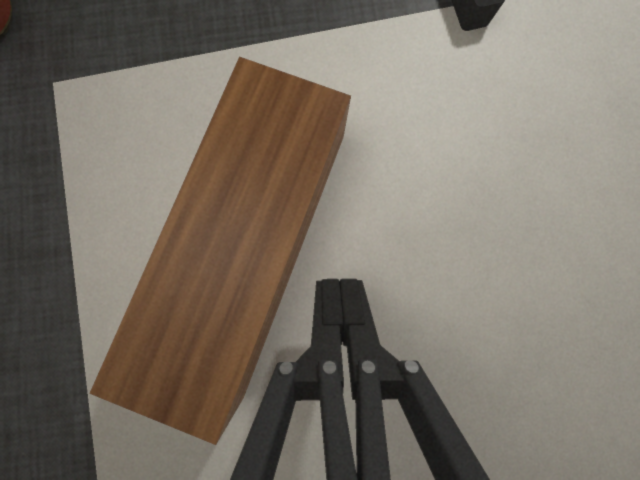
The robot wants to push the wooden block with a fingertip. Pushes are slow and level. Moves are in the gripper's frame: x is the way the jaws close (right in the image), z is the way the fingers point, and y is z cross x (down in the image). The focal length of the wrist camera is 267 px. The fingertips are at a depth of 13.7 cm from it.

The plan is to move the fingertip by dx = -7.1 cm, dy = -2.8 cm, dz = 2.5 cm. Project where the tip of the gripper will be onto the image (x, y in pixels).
[202, 219]

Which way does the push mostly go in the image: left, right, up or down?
left

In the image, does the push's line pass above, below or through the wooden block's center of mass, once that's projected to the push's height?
Through it

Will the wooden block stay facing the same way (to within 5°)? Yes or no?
Yes
